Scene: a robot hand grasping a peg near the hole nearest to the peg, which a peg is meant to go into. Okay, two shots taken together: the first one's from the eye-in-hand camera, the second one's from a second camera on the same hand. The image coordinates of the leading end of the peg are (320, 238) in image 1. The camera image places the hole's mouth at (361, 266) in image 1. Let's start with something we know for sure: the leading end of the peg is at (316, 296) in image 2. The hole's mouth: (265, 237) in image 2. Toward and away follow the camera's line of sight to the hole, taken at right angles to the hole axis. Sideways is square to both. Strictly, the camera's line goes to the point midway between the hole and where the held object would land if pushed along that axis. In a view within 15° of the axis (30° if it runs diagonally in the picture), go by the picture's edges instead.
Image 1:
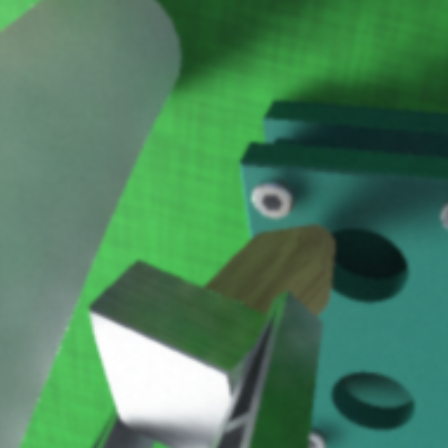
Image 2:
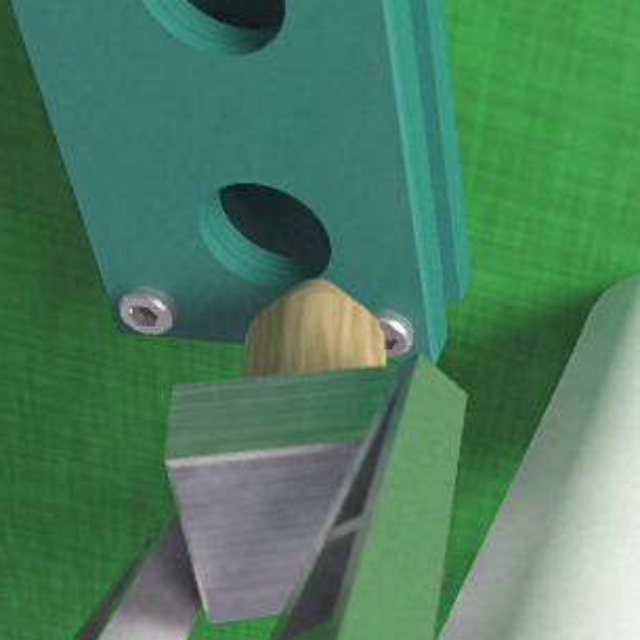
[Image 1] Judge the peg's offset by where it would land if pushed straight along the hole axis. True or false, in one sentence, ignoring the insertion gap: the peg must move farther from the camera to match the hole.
True, it must move farther from the camera.
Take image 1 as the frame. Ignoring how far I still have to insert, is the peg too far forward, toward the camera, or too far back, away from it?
It's too far forward.
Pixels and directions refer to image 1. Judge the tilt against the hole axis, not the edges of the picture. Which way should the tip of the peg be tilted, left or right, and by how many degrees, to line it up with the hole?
Left, 17 degrees
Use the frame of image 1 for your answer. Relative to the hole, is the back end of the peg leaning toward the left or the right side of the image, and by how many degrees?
Toward the left side, 17 degrees
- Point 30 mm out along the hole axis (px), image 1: (316, 403)
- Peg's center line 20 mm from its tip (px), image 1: (246, 317)
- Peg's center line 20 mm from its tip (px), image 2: (316, 408)
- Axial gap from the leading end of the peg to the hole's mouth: 2.2 mm
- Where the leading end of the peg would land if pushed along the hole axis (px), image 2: (322, 285)
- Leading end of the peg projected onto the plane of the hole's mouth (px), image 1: (323, 230)
